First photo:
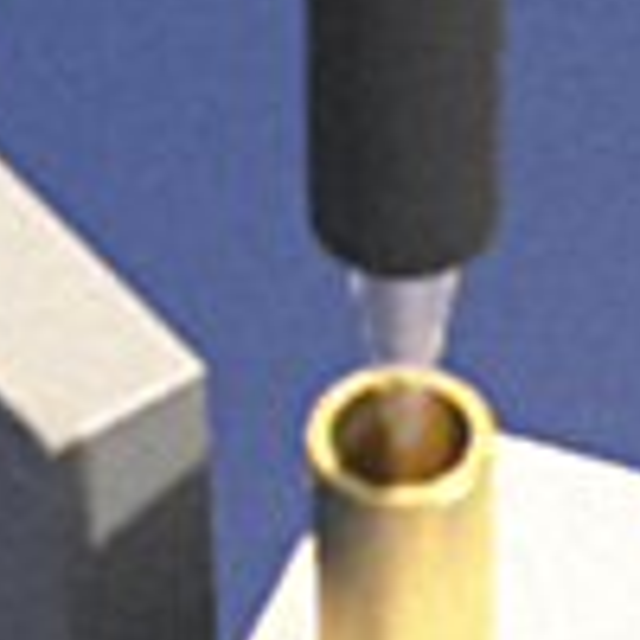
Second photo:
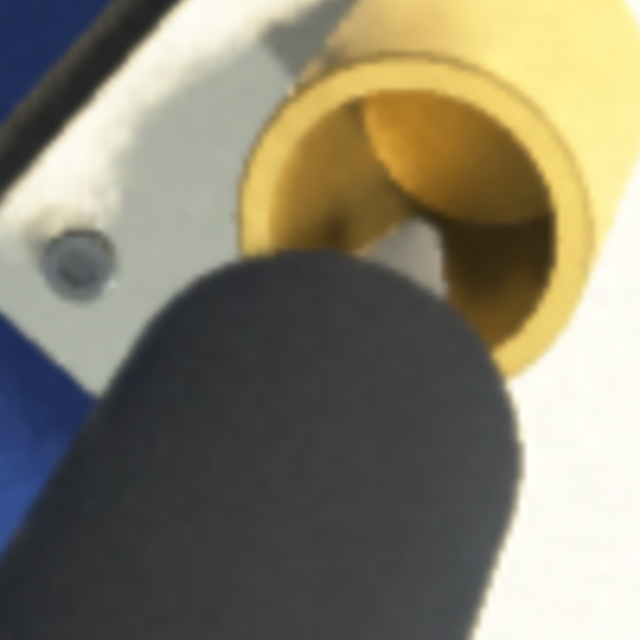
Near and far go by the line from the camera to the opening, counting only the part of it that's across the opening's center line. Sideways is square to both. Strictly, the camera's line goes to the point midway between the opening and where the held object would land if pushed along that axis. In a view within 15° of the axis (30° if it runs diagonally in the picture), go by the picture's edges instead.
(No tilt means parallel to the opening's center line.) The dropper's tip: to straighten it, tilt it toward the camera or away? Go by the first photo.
Toward, by 2°.
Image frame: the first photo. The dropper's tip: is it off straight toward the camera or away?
Away, by 2°.
